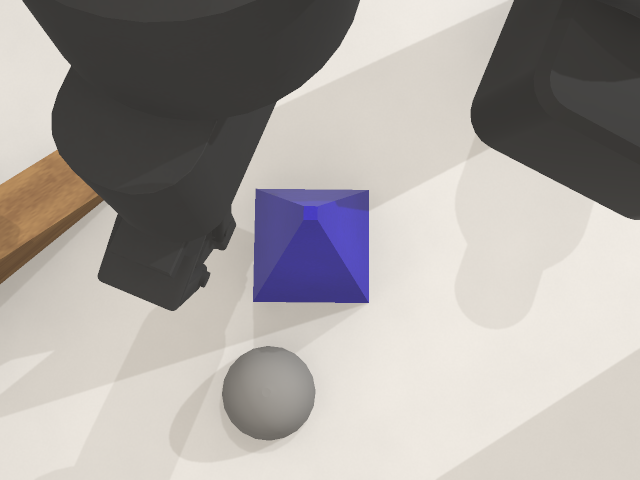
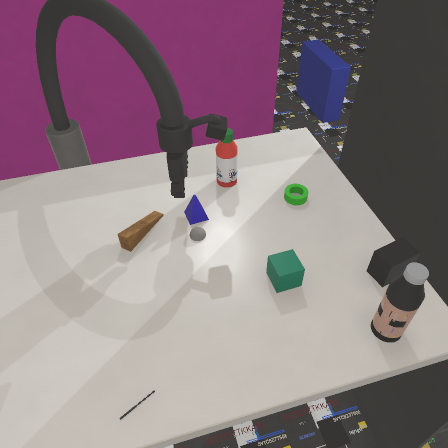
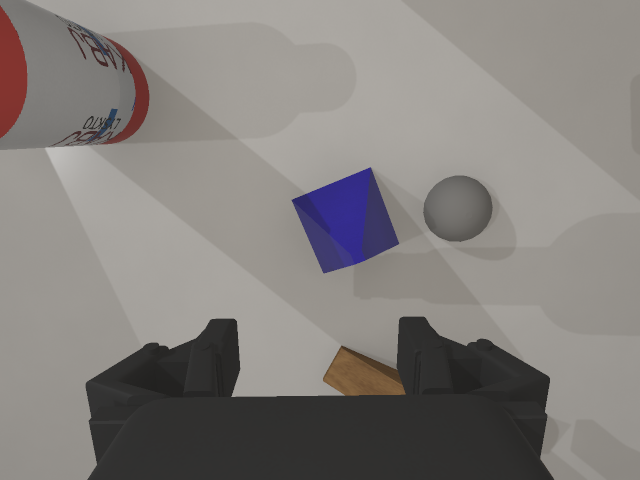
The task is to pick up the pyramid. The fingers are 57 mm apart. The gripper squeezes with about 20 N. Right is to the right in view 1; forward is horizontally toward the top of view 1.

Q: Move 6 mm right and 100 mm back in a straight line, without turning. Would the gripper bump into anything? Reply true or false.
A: false
